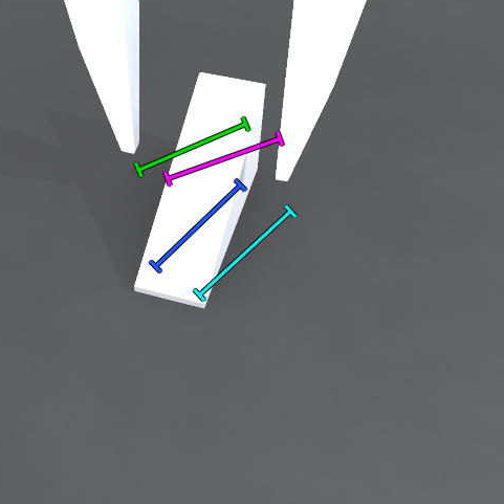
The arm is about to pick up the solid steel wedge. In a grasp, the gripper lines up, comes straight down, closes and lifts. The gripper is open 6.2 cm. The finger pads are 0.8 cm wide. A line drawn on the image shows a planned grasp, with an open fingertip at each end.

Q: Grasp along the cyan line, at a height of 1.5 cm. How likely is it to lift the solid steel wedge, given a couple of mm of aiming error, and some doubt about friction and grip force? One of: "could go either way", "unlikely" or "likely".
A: unlikely
